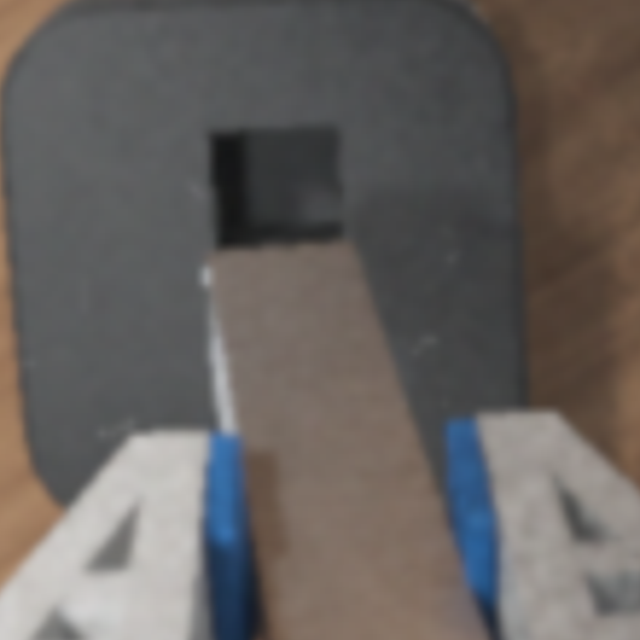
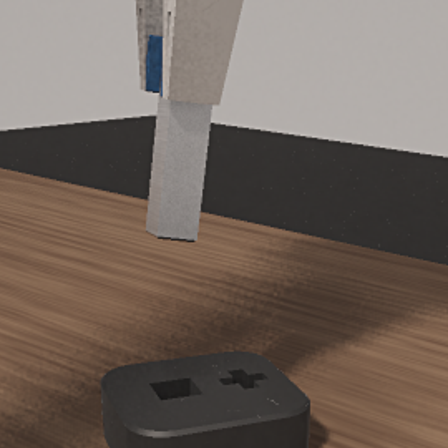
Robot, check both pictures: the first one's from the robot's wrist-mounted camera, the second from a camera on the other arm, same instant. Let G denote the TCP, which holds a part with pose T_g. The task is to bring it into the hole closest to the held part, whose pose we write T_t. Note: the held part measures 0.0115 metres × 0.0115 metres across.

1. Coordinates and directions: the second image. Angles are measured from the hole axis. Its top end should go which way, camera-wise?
Toward the camera.
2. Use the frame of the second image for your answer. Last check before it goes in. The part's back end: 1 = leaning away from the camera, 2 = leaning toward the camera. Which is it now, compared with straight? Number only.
1
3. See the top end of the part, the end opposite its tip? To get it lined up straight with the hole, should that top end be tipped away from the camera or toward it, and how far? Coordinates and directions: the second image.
Toward the camera, 8.0 degrees.
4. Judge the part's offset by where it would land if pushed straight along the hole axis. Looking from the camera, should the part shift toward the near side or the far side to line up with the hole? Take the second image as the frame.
Near side
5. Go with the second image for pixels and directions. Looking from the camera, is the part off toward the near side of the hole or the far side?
Far side
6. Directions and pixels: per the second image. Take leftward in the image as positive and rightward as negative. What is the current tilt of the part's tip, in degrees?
7.9°
